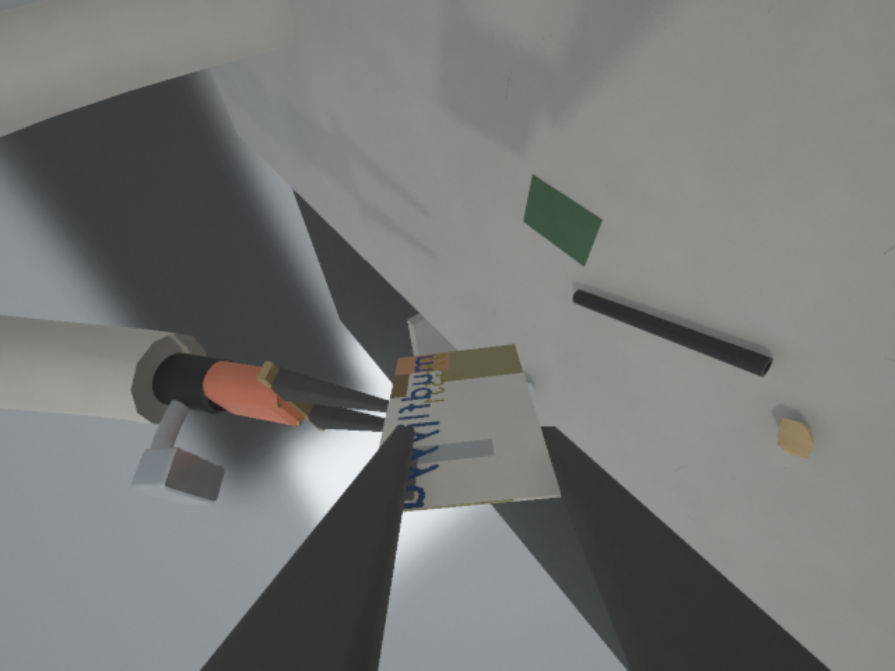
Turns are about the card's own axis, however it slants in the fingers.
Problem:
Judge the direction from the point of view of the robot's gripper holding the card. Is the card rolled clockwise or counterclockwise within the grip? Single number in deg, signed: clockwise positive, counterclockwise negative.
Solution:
-8

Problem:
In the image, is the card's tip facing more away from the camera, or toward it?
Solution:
away

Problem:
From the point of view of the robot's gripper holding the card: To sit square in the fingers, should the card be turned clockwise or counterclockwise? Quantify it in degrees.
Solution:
clockwise, 8 degrees

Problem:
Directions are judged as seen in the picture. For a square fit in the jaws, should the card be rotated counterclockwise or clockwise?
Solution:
clockwise

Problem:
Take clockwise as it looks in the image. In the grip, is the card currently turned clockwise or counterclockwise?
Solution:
counterclockwise
